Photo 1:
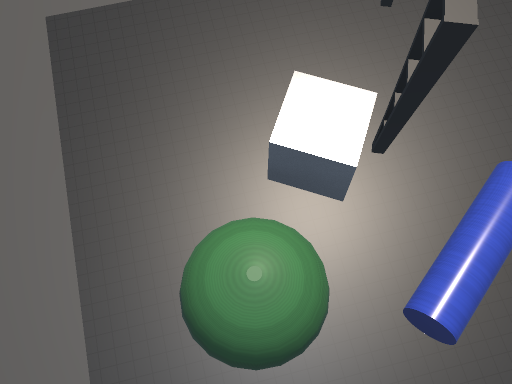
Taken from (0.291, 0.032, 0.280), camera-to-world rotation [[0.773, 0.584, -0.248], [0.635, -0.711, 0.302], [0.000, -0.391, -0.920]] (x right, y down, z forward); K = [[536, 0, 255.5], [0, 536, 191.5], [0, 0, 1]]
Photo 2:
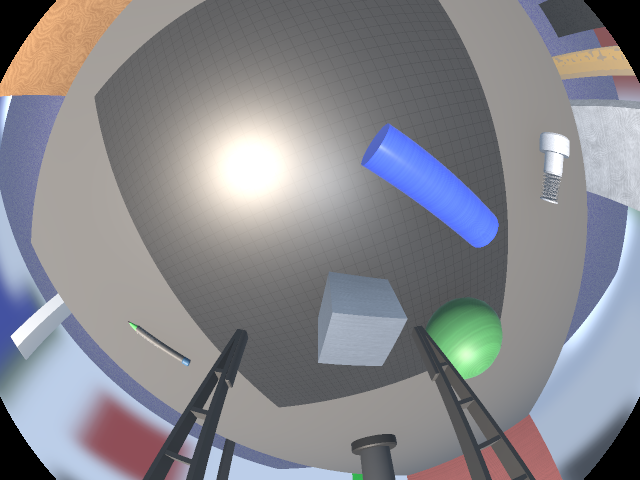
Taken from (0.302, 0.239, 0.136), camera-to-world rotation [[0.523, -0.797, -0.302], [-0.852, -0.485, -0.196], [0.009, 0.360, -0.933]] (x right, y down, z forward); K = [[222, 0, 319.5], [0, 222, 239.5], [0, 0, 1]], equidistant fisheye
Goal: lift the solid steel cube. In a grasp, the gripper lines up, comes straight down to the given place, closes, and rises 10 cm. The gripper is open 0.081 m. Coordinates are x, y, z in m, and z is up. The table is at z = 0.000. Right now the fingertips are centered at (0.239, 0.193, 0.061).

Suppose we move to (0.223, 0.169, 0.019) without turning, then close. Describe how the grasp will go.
It's held firmly, and lifts cleanly.

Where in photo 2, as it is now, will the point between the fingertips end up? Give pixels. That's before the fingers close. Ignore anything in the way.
(344, 319)

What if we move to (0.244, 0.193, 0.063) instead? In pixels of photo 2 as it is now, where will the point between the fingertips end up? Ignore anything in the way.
(338, 332)

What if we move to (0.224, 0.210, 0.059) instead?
(284, 337)
